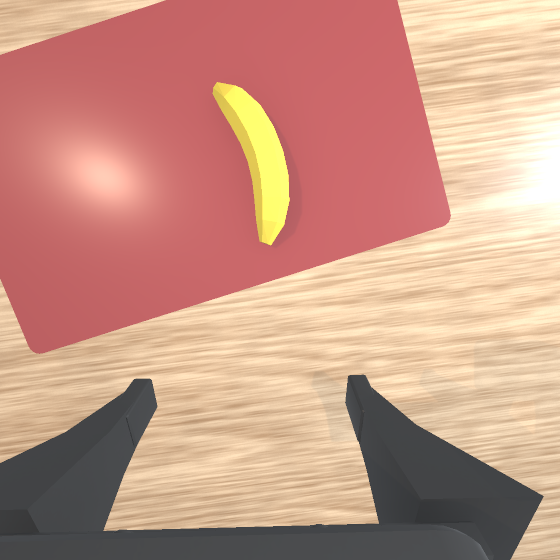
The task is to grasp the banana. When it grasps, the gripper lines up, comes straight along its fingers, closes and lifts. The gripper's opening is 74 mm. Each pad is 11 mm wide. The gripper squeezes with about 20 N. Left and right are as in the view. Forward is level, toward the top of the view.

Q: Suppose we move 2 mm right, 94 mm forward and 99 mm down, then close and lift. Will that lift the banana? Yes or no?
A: Yes

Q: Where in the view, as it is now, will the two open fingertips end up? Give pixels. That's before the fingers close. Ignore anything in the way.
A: [214, 199] and [315, 198]
